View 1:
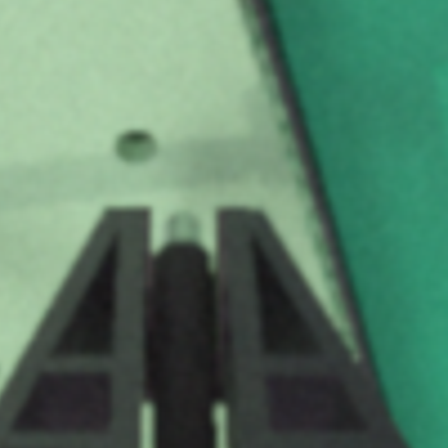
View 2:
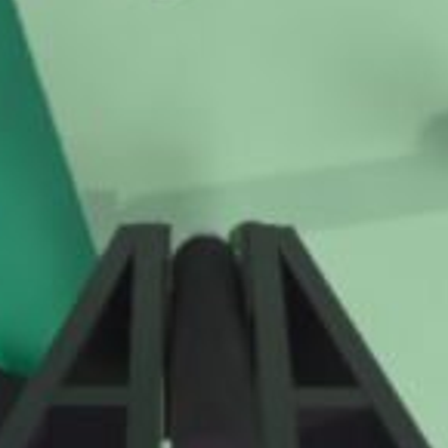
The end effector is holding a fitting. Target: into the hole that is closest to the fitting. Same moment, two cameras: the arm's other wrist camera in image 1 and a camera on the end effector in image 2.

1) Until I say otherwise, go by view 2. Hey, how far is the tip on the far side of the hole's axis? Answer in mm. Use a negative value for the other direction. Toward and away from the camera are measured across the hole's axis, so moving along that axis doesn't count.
-3.5

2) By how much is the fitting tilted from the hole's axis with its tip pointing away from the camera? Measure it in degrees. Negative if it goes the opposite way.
0
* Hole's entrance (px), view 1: (136, 147)
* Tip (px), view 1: (181, 221)
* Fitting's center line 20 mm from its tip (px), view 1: (183, 354)
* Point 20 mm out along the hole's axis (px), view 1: (133, 269)
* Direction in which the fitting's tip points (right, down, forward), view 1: [-0.01, -0.71, 0.70]
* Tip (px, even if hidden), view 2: (203, 244)
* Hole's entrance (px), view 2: (250, 242)
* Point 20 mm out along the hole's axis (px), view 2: (258, 312)
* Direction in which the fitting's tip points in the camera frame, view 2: [-0.01, -0.39, 0.92]
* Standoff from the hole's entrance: 9.2 mm
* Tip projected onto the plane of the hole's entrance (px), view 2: (202, 215)
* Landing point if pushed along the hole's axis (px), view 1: (181, 167)

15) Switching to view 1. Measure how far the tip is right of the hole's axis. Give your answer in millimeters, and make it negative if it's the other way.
5.2

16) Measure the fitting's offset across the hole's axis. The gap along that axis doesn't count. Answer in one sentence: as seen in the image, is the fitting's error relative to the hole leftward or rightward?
Its error is rightward.
